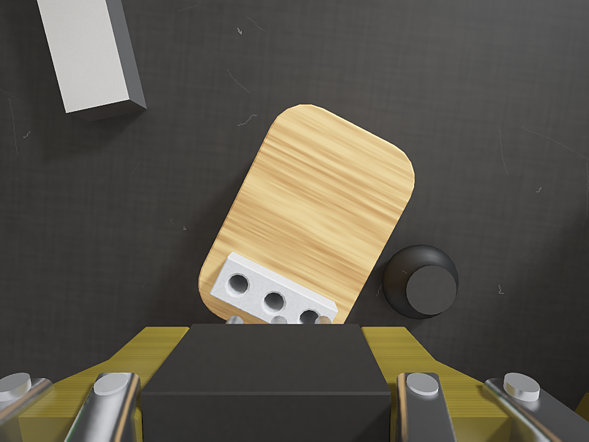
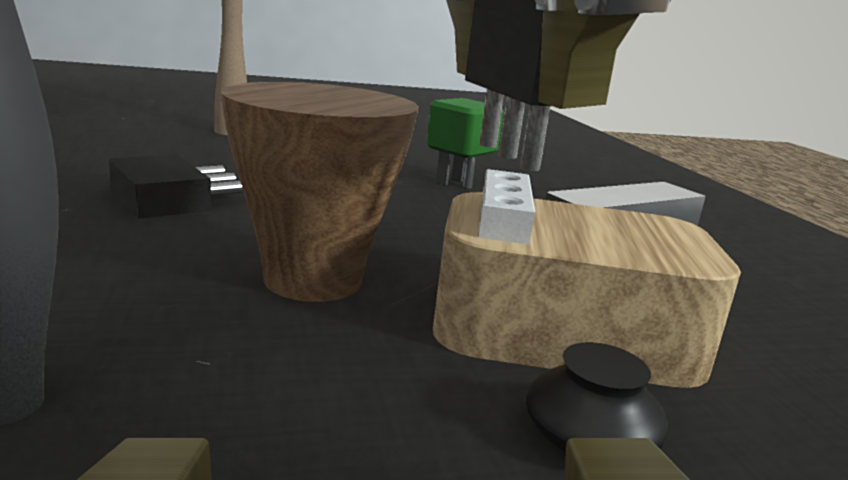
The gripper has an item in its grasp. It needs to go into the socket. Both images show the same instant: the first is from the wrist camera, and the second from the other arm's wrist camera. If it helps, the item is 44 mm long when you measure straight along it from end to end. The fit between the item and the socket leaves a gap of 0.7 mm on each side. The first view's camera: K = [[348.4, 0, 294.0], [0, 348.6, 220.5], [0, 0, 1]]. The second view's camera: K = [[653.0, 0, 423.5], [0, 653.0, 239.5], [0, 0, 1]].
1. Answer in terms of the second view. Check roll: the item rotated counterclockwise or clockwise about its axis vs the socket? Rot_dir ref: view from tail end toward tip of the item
counterclockwise

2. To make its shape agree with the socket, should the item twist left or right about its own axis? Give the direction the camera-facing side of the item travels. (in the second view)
left

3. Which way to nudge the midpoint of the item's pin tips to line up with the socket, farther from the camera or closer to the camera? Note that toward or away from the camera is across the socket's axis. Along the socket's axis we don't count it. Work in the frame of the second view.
farther

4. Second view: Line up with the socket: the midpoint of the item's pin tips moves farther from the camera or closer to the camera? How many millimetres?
farther, 3 mm

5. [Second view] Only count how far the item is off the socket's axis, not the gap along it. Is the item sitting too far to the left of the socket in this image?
Yes

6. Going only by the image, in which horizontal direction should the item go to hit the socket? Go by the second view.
Rightward
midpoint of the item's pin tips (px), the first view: (279, 324)
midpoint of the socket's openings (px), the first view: (273, 303)
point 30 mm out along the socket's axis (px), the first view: (265, 348)
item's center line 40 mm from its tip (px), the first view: (267, 419)
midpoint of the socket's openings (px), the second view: (508, 187)
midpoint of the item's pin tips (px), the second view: (507, 156)
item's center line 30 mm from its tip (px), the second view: (525, 37)
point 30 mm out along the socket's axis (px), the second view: (525, 74)
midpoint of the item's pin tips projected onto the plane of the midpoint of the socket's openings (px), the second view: (502, 189)
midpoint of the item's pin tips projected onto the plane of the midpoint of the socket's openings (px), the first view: (280, 312)
